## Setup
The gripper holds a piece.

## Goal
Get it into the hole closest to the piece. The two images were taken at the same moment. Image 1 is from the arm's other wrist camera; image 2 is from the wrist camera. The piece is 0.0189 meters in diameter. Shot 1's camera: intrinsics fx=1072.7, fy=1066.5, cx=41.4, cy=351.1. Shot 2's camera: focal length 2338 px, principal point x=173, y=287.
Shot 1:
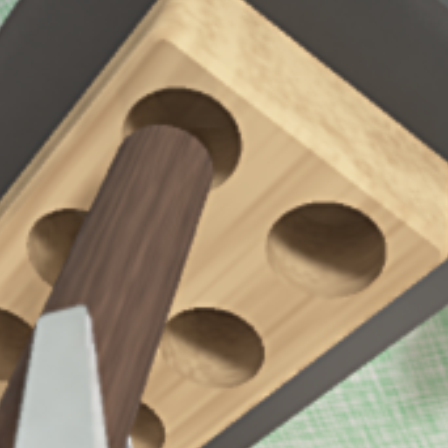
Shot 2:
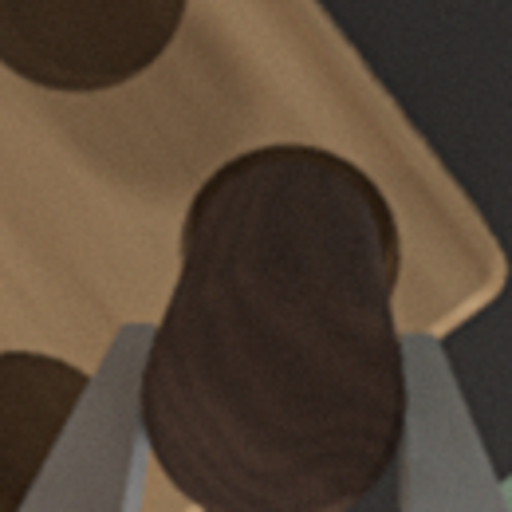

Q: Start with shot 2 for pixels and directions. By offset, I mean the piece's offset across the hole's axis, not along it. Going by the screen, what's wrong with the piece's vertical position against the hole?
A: It's high
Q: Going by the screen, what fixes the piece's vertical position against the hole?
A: Bring it lower
